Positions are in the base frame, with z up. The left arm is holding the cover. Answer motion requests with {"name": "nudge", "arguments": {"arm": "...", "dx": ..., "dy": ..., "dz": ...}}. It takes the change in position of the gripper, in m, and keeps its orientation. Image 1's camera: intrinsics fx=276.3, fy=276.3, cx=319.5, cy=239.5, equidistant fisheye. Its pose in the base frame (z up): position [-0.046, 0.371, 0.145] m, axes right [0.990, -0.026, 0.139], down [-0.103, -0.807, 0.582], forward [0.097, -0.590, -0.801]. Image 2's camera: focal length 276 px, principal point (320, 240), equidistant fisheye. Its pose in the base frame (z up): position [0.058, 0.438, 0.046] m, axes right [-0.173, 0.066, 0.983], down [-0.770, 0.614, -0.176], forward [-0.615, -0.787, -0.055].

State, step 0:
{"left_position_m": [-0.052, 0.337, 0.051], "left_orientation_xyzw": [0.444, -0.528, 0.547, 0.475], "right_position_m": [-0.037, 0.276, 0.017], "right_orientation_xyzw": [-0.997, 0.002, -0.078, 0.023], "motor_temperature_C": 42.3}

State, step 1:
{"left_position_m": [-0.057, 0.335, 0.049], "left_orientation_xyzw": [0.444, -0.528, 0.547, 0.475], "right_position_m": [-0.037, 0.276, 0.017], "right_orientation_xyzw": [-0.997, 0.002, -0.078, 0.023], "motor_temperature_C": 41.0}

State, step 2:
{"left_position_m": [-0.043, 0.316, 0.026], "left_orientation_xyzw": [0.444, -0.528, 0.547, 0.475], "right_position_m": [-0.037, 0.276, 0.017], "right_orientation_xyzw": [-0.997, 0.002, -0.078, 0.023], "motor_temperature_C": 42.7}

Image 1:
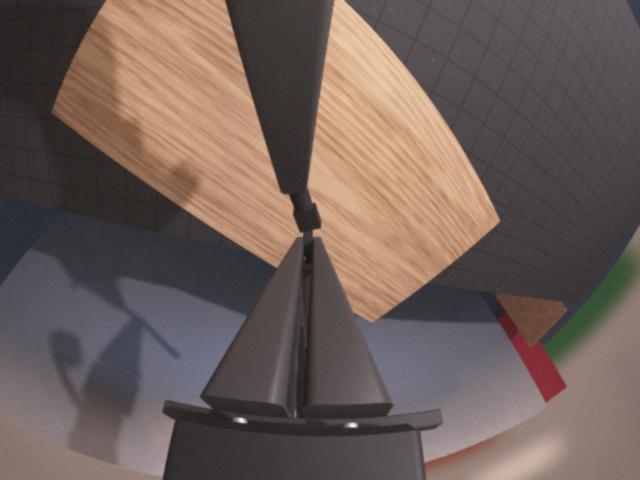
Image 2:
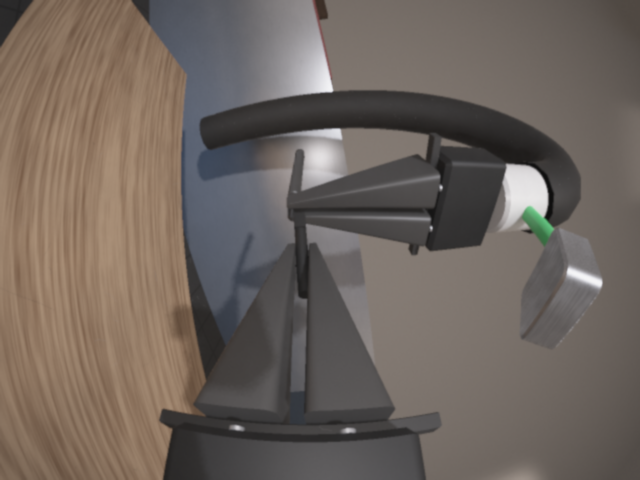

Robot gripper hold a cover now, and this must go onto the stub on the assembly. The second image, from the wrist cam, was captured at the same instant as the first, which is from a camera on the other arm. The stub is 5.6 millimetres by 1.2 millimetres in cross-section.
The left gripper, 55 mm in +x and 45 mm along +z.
{"name": "nudge", "arguments": {"arm": "left", "dx": 0.055, "dy": 0.000, "dz": 0.045}}
